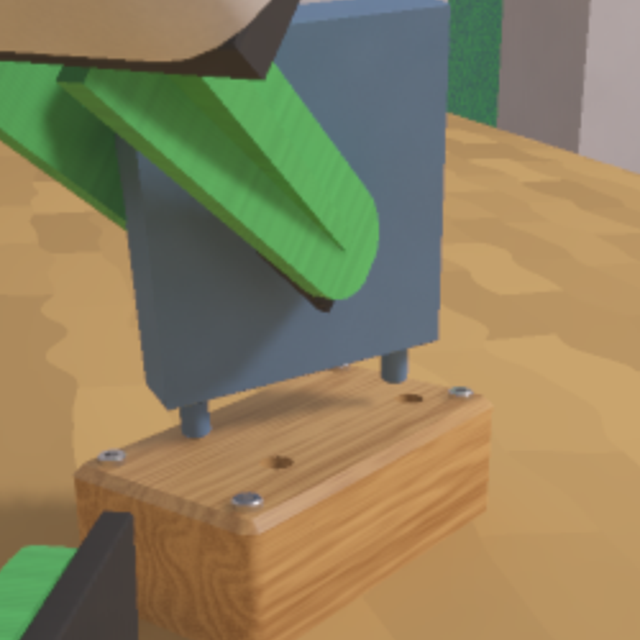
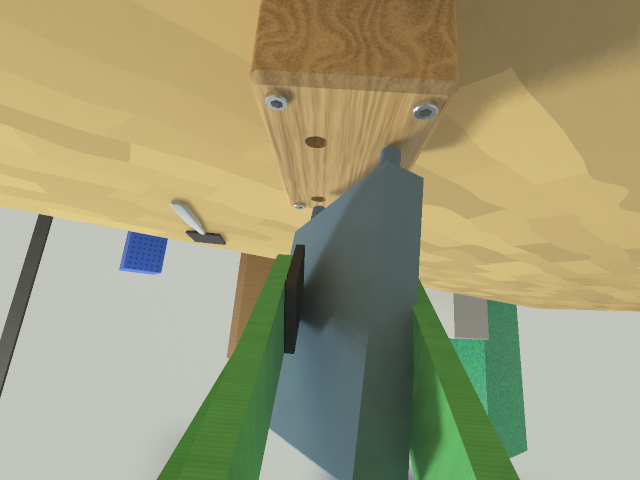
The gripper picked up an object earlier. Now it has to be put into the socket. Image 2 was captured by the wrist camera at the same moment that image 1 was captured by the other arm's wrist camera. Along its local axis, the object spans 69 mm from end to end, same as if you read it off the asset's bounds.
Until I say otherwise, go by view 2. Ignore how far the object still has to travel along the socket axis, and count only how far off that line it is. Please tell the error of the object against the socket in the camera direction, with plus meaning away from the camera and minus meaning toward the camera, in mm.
-1.6 mm

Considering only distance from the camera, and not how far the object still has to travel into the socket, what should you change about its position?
Move it farther from the camera

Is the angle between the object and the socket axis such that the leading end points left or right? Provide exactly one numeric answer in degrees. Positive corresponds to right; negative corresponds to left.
5

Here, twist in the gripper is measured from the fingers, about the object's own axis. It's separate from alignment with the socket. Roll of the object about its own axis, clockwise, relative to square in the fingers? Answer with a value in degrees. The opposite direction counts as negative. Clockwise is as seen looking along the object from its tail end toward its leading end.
26

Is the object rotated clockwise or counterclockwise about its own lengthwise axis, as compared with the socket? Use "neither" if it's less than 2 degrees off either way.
clockwise

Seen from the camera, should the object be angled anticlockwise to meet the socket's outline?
Yes

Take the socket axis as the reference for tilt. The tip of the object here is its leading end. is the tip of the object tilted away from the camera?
yes

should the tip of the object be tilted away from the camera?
no
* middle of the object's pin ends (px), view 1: [299, 405]
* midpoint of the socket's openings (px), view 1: [347, 428]
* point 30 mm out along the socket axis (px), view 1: [348, 266]
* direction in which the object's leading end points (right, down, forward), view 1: [-0.01, 0.83, 0.56]
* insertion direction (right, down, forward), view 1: [-0.02, 0.92, 0.40]
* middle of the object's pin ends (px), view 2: [349, 184]
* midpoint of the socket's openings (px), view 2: [317, 176]
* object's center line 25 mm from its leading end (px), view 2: [337, 261]
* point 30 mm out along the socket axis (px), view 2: [309, 271]
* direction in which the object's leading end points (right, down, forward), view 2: [0.17, -0.90, 0.39]
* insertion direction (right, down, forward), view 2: [0.08, -0.97, 0.25]
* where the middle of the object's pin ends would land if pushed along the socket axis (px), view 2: [349, 176]
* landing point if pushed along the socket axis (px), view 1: [299, 419]

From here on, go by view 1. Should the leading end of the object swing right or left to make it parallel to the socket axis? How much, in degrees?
1 degree left

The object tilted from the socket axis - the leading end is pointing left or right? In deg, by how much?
1 degree right

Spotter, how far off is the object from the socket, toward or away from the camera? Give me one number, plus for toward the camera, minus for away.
-4.8 mm

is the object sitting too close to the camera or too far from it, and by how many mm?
too far from the camera, 4.8 mm
